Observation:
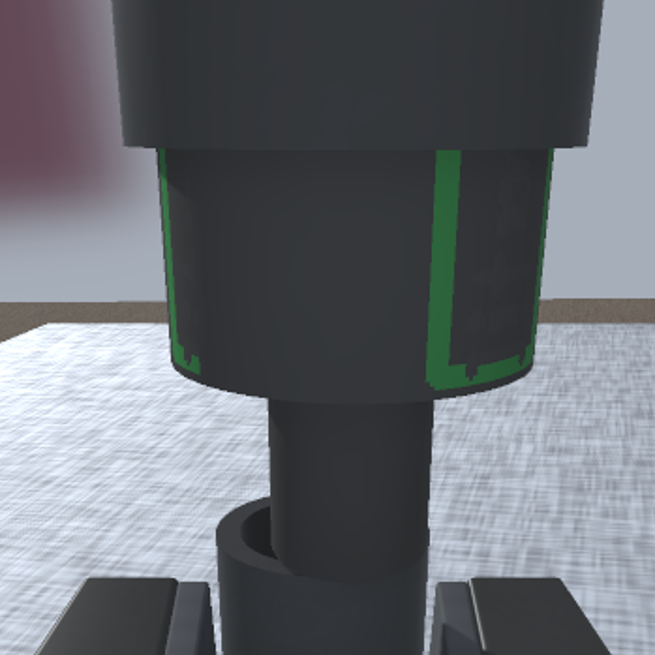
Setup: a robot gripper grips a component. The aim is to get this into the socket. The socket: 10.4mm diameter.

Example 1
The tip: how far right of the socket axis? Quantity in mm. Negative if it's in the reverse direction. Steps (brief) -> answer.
Tip at (348, 549), socket at (322, 528)
Gap along the axis ≈ 0.2 mm
Pushed straight in, it lands at (348, 551)
Its miss has a component of 26.1 px right
Scale that way ≈ 16.36 px/mm
Offset = 26.1 / 16.36 = 1.6 mm
Answer: 1.6
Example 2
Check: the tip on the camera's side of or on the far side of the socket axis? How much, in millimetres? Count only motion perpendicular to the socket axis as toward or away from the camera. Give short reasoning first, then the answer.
Tip at (348, 549), socket at (322, 528)
Gap along the axis ≈ 0.2 mm
Pushed straight in, it lands at (348, 551)
Its miss has a component of 22.4 px towards the camera
Scale that way ≈ 6.77 px/mm
Offset = 22.4 / 6.77 = 3.3 mm
Answer: camera's side, 3.3 mm
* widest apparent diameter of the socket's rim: 166 px
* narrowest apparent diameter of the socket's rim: 67 px
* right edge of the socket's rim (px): (405, 529)
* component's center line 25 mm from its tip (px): (355, 77)
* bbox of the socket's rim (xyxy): [239, 498, 405, 564]
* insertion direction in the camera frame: [0.00, 0.91, 0.41]
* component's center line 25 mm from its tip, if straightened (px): (355, 77)
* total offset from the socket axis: 3.7 mm
